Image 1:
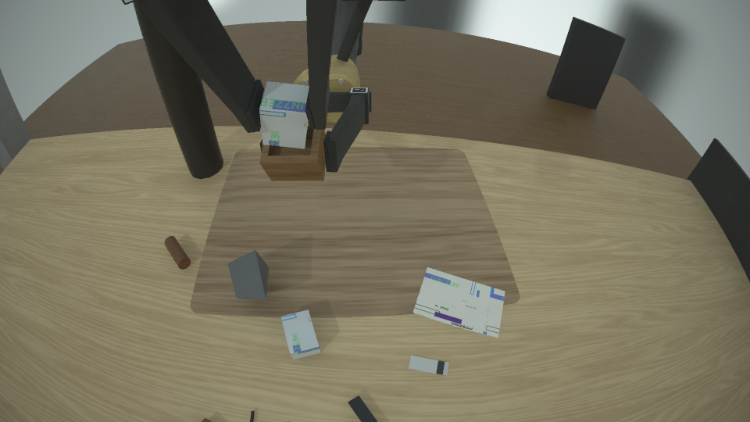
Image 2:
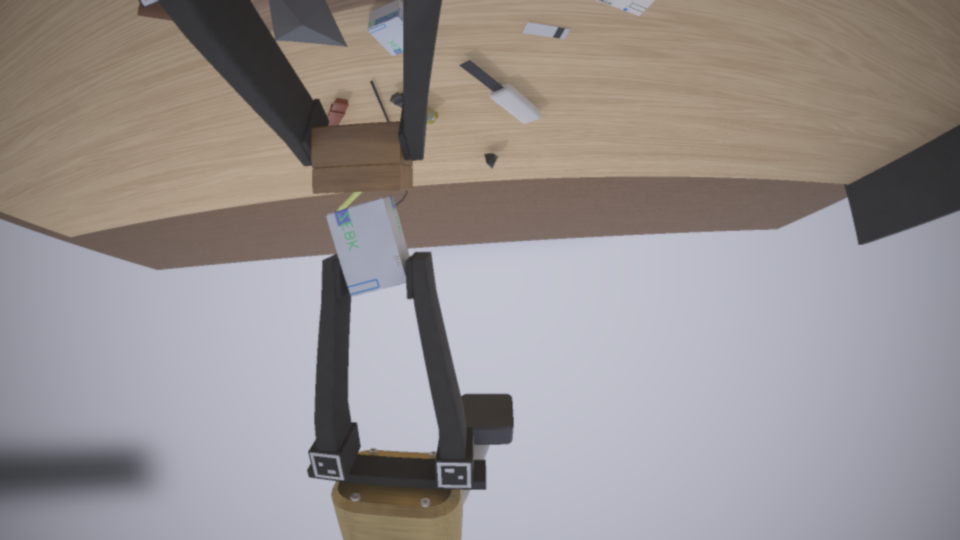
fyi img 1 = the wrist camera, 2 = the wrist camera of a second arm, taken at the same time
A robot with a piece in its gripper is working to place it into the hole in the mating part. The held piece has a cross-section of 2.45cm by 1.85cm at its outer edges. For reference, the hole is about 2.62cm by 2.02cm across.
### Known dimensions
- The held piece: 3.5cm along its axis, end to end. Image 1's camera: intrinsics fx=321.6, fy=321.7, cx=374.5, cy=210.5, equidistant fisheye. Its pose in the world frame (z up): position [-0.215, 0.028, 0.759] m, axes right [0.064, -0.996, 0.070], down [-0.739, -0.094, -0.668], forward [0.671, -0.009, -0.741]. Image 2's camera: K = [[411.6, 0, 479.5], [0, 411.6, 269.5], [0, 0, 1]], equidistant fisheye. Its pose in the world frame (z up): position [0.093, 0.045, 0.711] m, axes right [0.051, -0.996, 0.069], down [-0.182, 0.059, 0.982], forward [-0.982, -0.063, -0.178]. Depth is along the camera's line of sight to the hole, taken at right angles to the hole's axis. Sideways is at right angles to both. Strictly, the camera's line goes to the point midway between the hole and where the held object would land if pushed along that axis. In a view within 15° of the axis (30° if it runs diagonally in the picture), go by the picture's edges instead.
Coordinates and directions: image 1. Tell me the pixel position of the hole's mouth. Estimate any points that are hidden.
(290, 140)

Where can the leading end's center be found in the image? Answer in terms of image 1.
(285, 133)

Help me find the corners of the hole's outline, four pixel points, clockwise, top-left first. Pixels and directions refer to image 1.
(273, 127), (313, 126), (310, 154), (267, 155)

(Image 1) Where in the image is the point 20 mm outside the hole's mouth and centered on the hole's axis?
(282, 121)

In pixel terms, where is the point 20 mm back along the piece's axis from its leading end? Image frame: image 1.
(286, 114)

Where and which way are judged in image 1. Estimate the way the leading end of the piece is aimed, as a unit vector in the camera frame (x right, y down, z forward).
[-0.25, 0.32, 0.91]

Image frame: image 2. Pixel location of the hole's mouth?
(365, 191)

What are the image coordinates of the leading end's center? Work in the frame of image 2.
(360, 204)

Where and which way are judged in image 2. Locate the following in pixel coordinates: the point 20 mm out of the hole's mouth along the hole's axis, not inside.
(367, 239)

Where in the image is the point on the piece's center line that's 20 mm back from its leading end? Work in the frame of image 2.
(373, 250)

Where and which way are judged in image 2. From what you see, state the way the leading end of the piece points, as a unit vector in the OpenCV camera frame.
[-0.25, -0.95, -0.21]

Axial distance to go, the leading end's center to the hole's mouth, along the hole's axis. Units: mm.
5 mm

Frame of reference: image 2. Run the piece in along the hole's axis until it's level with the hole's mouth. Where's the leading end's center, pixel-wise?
(359, 191)

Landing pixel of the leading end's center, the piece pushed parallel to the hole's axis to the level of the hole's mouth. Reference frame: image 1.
(288, 138)

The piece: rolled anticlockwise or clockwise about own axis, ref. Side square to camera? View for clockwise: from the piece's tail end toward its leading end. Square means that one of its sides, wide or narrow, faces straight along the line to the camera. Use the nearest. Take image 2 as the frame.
anticlockwise

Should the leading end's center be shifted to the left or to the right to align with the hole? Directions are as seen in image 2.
right

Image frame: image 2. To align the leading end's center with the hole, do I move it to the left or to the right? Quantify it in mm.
right, 2 mm

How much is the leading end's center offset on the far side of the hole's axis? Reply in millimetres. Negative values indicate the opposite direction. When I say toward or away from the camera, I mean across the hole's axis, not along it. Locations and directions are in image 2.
-1

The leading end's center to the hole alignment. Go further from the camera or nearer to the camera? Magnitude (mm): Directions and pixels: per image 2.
further, 1 mm

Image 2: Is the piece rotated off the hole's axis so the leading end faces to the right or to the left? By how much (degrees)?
left, 14°

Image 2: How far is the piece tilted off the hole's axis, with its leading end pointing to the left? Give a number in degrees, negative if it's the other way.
14

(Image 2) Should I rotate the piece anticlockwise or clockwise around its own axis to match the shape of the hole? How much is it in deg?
0°

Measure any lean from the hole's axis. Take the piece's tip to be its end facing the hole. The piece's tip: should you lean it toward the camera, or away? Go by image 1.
toward

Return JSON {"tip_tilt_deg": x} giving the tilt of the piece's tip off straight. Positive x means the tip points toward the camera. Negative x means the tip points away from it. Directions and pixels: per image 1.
{"tip_tilt_deg": -7}
